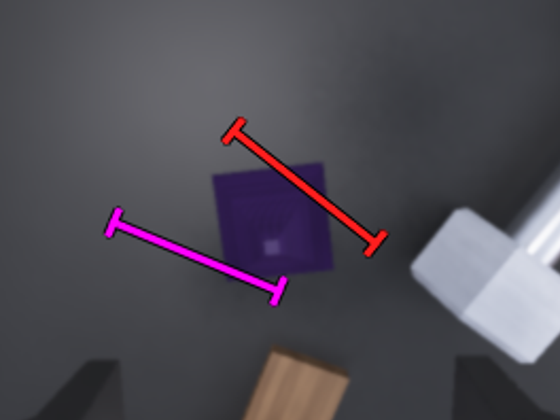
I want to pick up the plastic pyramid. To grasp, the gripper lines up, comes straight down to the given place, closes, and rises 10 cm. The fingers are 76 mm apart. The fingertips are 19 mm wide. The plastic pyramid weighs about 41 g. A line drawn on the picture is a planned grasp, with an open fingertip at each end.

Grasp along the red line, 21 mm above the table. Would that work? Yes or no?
No
